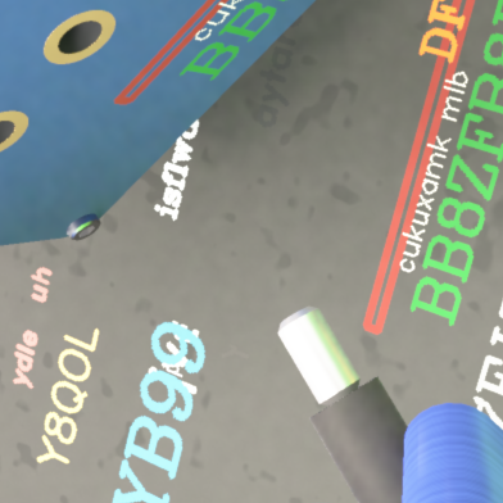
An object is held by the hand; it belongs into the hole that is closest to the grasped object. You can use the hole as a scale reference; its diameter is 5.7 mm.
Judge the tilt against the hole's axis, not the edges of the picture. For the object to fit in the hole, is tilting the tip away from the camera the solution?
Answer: Yes

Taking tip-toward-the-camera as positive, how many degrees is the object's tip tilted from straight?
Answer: 3.1 degrees

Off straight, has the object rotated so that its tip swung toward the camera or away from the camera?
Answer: Toward the camera

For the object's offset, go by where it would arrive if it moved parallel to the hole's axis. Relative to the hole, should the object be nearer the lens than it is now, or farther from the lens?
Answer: Nearer

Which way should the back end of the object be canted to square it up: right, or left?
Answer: It should be canted right.

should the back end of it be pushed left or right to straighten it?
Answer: right

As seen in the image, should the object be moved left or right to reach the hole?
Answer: Left
